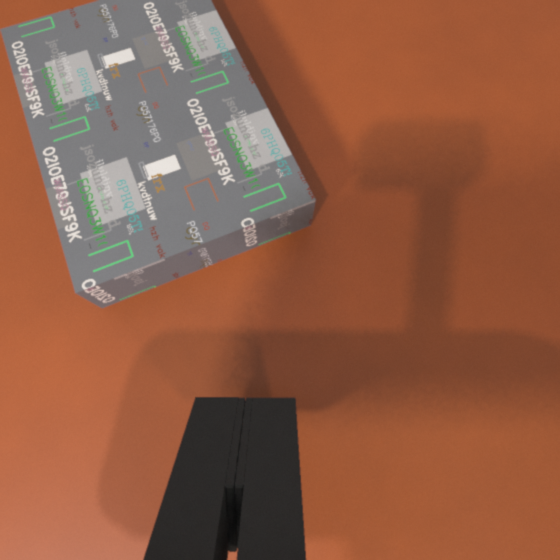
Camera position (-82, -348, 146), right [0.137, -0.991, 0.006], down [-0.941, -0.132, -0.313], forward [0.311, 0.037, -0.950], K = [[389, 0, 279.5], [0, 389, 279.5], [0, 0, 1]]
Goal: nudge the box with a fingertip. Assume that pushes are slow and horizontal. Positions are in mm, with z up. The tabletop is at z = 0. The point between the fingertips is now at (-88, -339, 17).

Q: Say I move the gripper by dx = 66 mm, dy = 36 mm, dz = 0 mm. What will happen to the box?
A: It slides along with almost no turn.

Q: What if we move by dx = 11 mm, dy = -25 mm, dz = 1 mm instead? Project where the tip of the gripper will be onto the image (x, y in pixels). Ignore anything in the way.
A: (329, 399)

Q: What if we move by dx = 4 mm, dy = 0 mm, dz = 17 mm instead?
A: (244, 412)

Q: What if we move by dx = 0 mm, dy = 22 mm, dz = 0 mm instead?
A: (177, 415)
